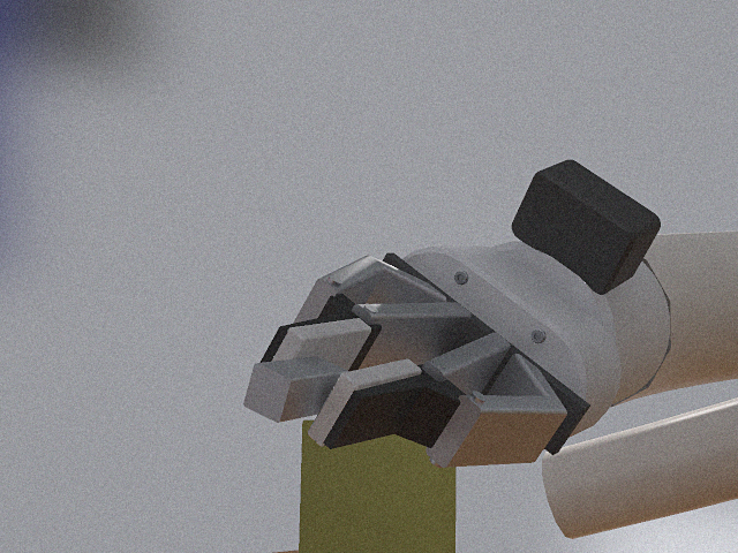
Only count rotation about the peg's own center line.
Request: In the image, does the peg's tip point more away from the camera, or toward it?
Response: Toward

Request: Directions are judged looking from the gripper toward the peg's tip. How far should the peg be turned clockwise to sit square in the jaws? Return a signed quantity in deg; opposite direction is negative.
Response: -16

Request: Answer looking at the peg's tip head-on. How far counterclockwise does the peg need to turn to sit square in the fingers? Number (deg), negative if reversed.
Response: -16

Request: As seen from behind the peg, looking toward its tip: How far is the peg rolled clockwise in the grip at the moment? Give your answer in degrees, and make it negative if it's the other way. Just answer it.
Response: 16

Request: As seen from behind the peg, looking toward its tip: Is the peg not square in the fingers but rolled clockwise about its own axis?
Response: Yes
